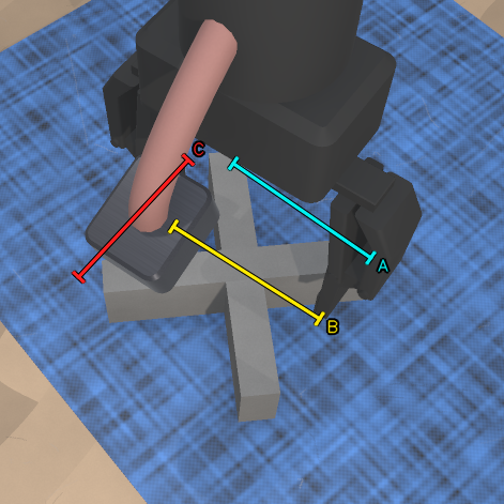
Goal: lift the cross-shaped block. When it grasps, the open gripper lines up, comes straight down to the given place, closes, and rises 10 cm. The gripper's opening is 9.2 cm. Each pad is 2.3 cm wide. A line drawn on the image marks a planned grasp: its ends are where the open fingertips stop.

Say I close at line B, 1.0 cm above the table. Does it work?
Yes.
